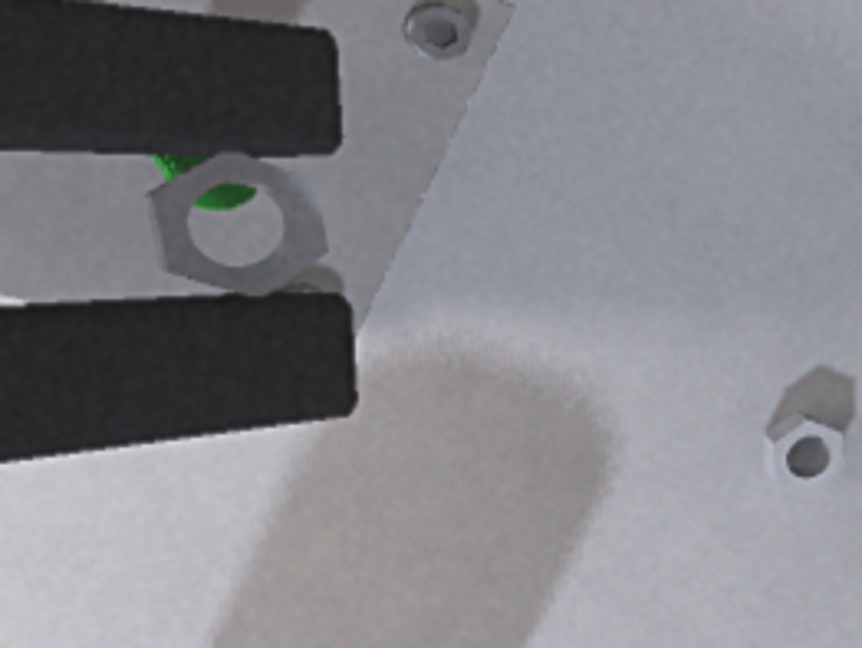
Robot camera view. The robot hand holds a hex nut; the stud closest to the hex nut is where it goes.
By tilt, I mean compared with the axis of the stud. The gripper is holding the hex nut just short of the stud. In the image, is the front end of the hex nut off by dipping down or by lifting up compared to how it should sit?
down
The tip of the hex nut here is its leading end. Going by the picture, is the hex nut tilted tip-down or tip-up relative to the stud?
tip-down
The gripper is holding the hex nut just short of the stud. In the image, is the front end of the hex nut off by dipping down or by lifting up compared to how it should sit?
down
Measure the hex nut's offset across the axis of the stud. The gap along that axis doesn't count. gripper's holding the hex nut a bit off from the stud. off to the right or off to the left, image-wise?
to the left
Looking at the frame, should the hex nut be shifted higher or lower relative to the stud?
Higher
